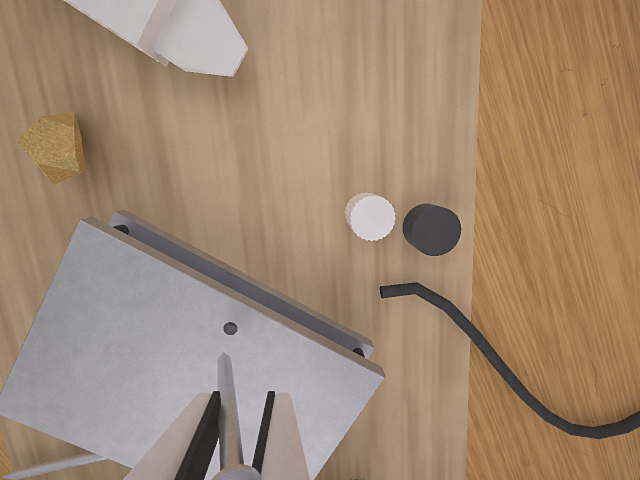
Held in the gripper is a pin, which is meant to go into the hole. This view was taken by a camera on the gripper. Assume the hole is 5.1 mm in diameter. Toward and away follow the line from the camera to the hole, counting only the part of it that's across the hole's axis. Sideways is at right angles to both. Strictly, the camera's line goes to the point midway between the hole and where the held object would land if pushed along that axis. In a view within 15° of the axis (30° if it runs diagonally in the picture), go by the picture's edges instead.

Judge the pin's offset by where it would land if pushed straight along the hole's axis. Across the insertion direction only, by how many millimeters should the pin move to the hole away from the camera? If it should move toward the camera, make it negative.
-6.5 mm
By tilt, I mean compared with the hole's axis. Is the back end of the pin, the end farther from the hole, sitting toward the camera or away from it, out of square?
Toward the camera
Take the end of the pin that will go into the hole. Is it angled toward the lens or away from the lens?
Away from the lens
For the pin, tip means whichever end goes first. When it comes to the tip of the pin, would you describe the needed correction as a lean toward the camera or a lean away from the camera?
Toward
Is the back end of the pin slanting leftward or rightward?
It slants rightward.
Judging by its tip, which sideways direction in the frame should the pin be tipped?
Right
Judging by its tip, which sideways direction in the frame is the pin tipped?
Left
